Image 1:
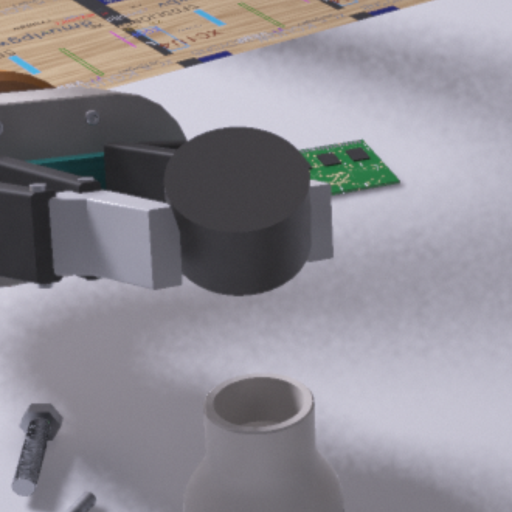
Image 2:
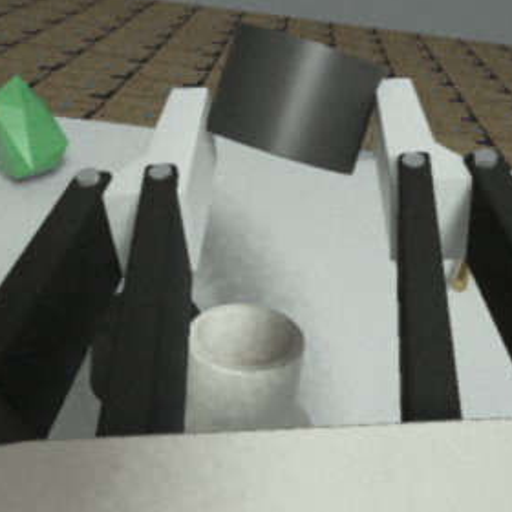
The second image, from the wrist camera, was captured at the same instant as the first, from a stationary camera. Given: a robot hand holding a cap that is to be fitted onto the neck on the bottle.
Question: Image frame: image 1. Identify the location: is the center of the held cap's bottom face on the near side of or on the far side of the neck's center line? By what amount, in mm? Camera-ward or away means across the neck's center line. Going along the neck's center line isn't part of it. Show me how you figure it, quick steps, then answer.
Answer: Image 1: lower end at (241, 243), neck at (259, 401)
Image 2: lower end at (278, 151), neck at (246, 335)
Let g be the gap along the axis, d the offset away from image 1's camera, and s the offset to the right in image 1
s ≈ -2.9 mm
In image 1 it looks 45.8 mm out along the axis: 0.83 g + 0.56 d = 45.8
In image 2 it looks 45.5 mm out along the axis: 0.83 g - 0.47 d + 0.31 s = 45.5
Solving: g = 55.6 mm, d = -0.6 mm
Answer: 0.6 mm to the near side

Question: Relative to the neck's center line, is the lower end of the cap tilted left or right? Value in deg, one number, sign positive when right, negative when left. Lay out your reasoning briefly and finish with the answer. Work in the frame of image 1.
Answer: Lower end at (241, 243)
20 mm back along its center line: (238, 196)
If it were straight, that would be at (237, 181)
The difference has a component of 0.0 px left
At about 3.62 px/mm, that's 0.0 / 3.62 = 0.0 mm
Its back end leans asin(0.0 / 20) = 0° that way
Answer: 0

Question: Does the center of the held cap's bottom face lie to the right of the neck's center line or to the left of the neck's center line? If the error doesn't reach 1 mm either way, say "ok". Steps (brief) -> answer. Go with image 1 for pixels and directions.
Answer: Lower end at (241, 243), neck at (259, 401)
Gap along the axis ≈ 55.6 mm
Pushed straight on, it lands at (249, 403)
Its miss has a component of 9.6 px left
Scale that way ≈ 3.35 px/mm
Offset = 9.6 / 3.35 = 2.9 mm
Answer: left

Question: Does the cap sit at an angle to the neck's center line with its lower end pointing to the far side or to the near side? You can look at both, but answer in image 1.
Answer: far side
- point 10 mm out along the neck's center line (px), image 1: (257, 374)
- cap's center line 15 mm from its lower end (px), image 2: (296, 95)
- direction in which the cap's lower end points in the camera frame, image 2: [-0.30, 0.95, -0.02]
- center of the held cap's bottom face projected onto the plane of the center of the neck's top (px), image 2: (256, 338)
